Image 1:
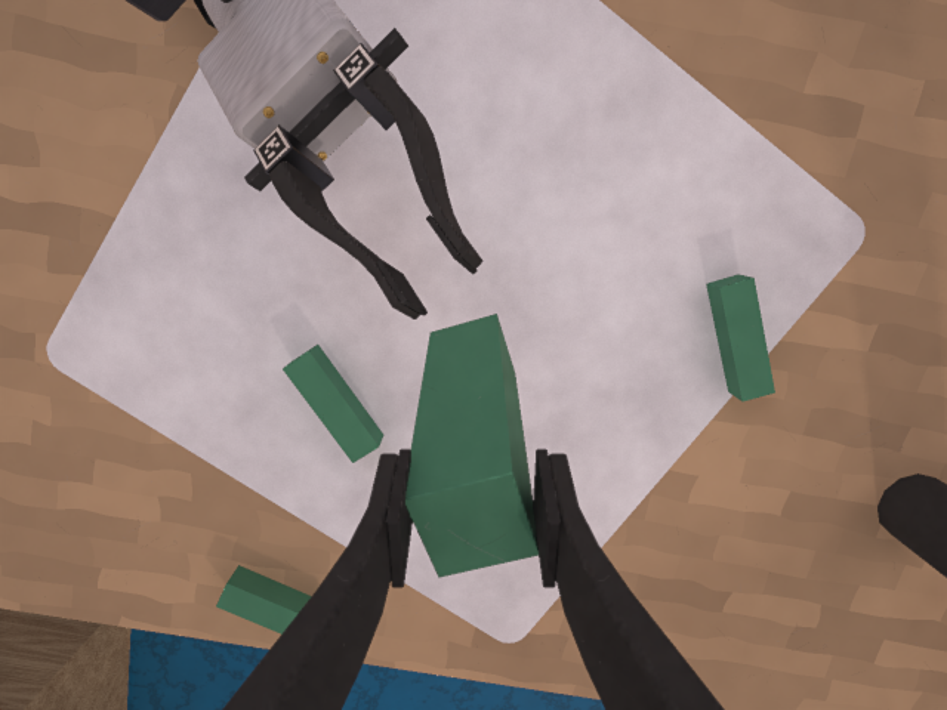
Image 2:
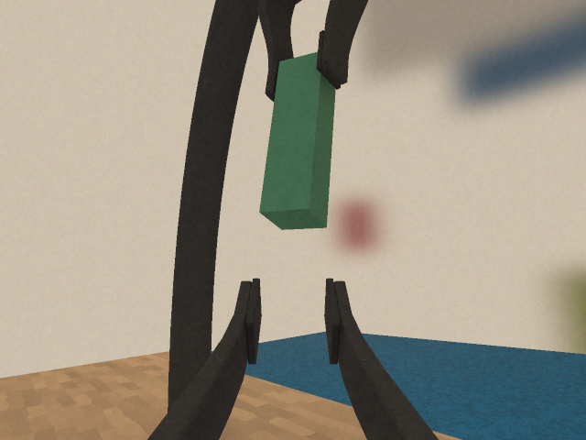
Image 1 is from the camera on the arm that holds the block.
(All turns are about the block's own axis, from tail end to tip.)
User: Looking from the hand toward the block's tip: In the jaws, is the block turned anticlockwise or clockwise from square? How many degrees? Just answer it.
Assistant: 17.0° anticlockwise
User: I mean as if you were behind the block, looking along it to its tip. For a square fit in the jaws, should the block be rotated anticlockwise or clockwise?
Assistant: Clockwise
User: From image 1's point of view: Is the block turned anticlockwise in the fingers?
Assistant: Yes
